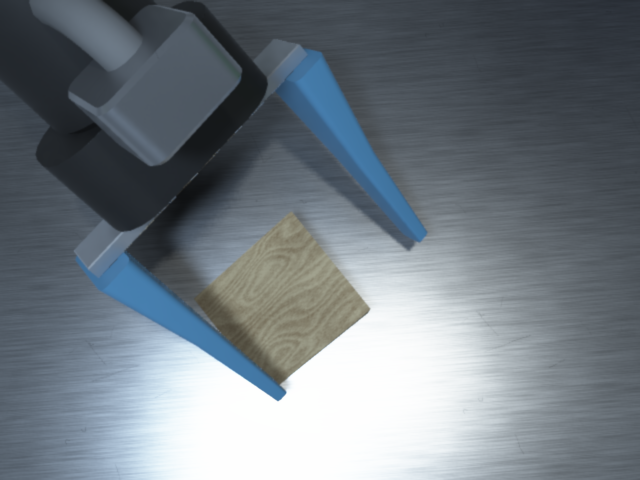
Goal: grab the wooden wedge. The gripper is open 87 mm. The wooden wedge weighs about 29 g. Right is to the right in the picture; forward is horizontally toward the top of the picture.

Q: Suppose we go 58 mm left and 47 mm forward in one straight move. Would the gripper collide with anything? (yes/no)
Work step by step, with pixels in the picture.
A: Path of the gripper's tip: (347, 311) to (219, 206)
Height above the table: 25 mm to 26 mm
Nothing is in the way.
Answer: no
